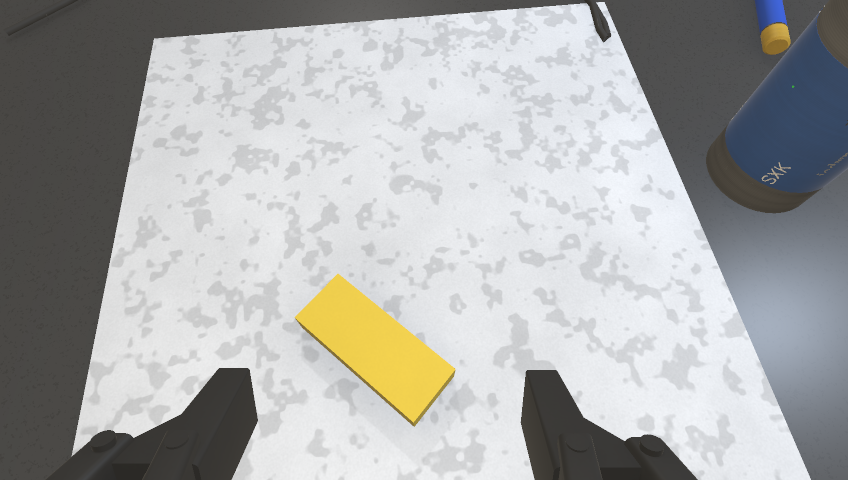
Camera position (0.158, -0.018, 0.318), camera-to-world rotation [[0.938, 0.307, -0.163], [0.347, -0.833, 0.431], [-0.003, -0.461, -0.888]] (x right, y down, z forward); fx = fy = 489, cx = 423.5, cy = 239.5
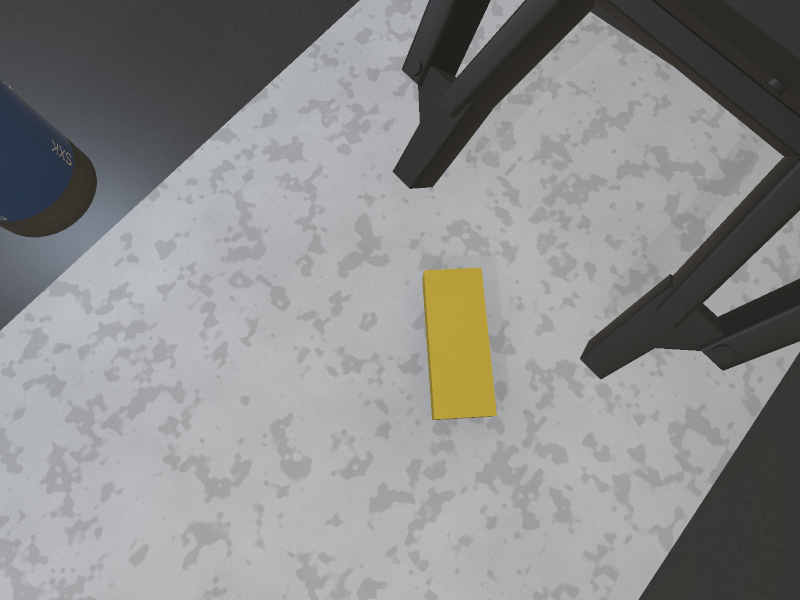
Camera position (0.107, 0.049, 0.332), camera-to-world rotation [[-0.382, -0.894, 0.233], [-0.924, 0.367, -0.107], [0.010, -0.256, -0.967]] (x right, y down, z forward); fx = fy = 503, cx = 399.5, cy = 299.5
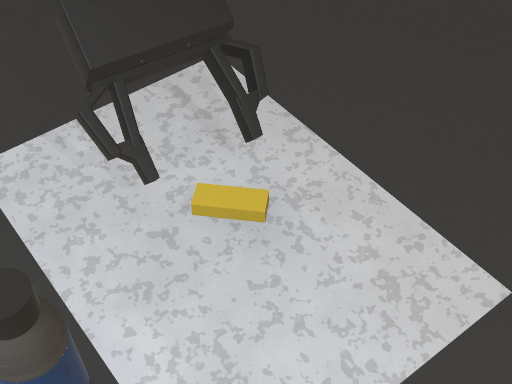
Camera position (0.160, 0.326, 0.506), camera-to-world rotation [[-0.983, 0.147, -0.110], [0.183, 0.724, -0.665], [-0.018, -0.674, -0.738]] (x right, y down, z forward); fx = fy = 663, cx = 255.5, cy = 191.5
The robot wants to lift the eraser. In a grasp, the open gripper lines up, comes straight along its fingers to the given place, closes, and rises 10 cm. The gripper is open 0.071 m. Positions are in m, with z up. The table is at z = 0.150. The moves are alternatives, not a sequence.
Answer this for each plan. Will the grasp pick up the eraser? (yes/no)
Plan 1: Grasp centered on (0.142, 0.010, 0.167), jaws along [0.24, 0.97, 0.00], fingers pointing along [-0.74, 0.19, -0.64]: no
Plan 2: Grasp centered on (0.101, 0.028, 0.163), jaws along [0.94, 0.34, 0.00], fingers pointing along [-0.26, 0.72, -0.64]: no
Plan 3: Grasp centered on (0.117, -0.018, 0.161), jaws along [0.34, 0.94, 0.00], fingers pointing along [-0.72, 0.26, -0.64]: no
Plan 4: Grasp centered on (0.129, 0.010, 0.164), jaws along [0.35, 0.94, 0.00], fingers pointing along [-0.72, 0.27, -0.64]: yes
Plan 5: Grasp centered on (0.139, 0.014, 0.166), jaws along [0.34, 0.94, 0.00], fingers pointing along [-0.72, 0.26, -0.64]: yes
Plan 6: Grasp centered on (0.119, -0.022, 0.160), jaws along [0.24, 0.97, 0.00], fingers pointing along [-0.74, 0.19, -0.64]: no
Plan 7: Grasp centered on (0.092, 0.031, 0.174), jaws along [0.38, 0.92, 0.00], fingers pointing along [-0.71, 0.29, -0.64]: no
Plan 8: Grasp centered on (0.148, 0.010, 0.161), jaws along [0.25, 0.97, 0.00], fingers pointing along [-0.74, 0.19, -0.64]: yes
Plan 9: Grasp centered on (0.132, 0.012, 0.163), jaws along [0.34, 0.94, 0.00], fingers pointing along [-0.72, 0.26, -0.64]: yes
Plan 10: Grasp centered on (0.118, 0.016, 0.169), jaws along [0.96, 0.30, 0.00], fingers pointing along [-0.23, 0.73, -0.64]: no
